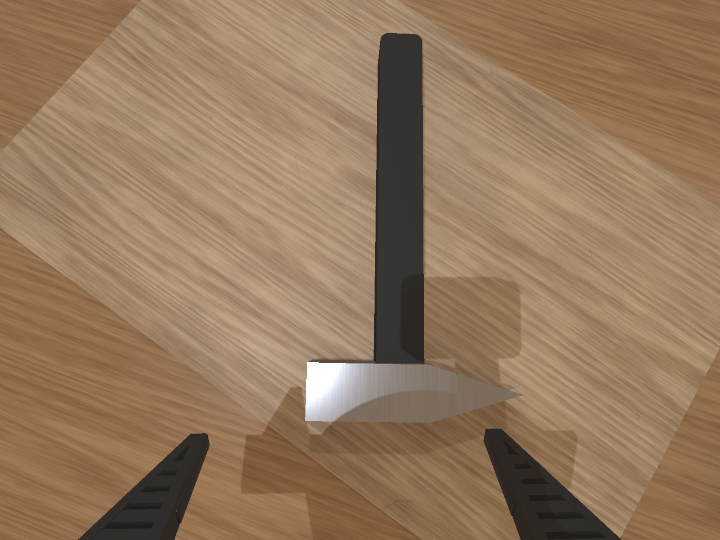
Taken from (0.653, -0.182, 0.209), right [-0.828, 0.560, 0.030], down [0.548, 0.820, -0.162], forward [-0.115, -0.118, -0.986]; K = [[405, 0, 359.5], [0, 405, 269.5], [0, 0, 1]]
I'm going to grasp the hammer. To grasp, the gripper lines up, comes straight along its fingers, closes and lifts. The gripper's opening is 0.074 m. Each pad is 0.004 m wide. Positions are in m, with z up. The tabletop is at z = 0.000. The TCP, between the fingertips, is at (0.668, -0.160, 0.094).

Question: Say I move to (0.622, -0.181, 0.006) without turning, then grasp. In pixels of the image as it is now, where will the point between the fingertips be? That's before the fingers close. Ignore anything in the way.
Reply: (399, 303)

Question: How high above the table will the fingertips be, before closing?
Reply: 0.006 m

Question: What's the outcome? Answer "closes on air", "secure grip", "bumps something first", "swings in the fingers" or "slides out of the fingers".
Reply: secure grip
